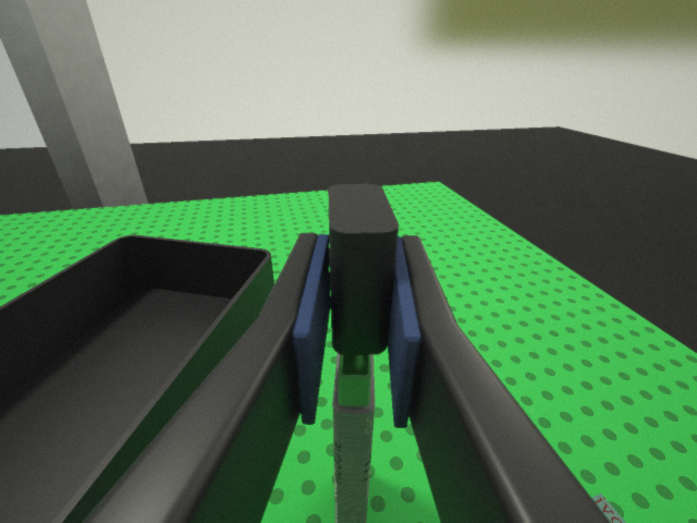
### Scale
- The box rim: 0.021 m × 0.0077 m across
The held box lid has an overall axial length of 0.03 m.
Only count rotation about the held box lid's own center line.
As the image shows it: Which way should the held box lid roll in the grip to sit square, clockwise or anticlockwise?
clockwise
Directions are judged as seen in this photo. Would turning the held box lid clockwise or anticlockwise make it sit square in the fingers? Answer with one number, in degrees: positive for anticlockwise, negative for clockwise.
-6
